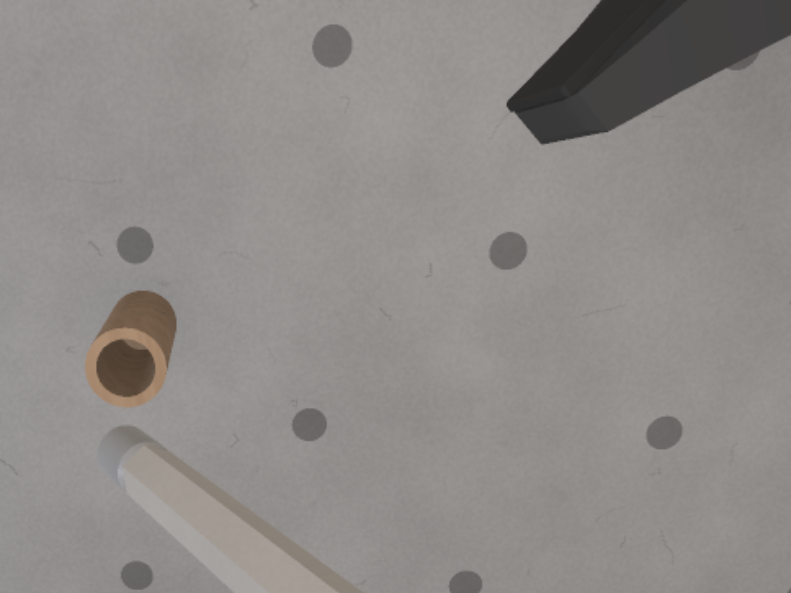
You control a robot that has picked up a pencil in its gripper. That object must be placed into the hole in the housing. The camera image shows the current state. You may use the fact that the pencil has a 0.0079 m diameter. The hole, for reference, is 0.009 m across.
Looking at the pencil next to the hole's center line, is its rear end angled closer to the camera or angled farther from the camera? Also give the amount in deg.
10° closer
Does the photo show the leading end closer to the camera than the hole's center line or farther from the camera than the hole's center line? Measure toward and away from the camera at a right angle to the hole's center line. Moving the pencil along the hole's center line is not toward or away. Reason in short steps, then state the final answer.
Leading end at (121, 450), hole at (125, 368)
Gap along the axis ≈ 12.4 mm
Pushed straight in, it lands at (129, 423)
Its miss has a component of 50.7 px farther from the camera
Scale that way ≈ 6.3 px/mm
Offset = 50.7 / 6.3 = 8.0 mm
Answer: Farther
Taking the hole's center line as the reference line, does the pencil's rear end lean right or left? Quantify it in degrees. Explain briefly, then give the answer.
Leading end at (121, 450)
30 mm back along its center line: (216, 528)
If it were straight, that would be at (92, 541)
The difference has a component of 113.1 px right
At about 9.01 px/mm, that's 113.1 / 9.01 = 12.6 mm
Its rear end leans asin(12.6 / 30) = 25° that way, so its leading end points left
Answer: 25° right
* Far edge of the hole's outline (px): (116, 395)
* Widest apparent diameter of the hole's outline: 60 px
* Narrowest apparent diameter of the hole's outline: 57 px
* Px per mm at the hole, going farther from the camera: 6.4
